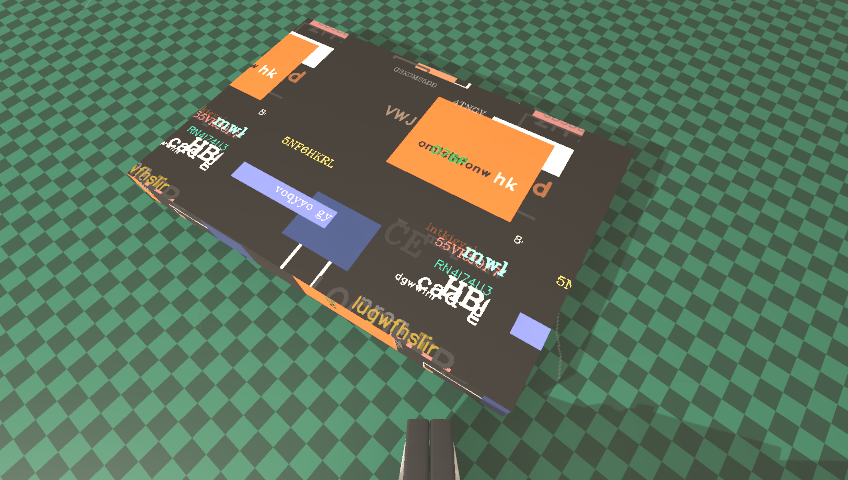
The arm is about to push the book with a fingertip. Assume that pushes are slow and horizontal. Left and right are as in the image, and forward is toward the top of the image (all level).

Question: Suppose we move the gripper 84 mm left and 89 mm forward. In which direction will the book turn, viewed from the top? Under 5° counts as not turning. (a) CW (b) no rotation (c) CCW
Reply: a
